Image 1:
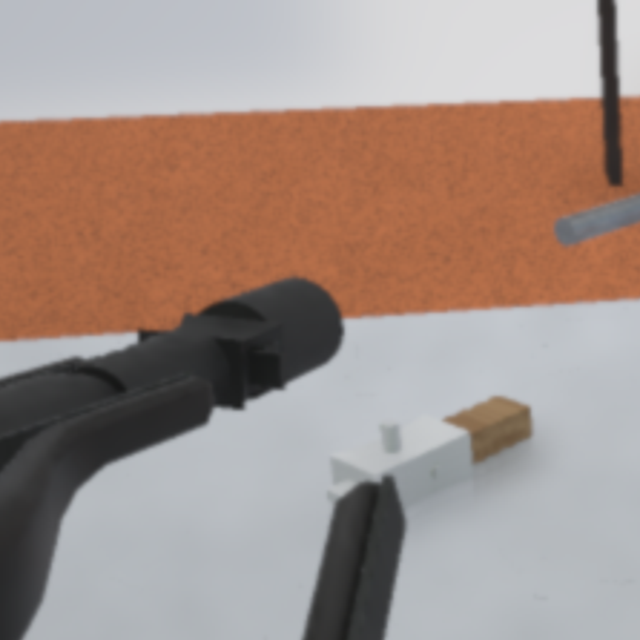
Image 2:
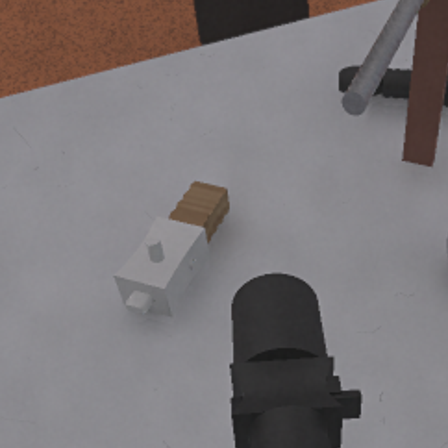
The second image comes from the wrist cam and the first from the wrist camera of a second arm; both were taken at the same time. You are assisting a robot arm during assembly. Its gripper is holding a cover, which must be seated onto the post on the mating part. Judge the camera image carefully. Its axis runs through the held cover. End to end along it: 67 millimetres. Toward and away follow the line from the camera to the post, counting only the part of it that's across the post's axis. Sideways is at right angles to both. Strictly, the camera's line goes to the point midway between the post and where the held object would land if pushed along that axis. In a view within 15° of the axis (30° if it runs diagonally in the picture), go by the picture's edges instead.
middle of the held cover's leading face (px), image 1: (301, 323)
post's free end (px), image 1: (564, 232)
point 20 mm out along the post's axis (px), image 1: (491, 255)
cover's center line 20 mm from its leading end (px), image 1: (228, 353)
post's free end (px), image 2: (353, 103)
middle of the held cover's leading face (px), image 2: (275, 307)
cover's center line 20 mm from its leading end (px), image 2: (283, 389)
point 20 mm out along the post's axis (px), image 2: (326, 153)
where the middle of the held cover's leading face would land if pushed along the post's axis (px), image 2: (380, 103)
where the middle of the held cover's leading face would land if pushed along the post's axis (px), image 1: (587, 230)
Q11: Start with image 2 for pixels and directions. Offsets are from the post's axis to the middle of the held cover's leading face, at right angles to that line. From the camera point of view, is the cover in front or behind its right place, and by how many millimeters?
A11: In front, 4 mm
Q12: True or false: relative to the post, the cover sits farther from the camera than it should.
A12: False
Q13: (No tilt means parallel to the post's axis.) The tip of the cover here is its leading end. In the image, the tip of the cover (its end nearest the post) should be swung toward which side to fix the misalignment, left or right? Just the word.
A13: right
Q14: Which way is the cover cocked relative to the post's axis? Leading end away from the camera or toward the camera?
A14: away
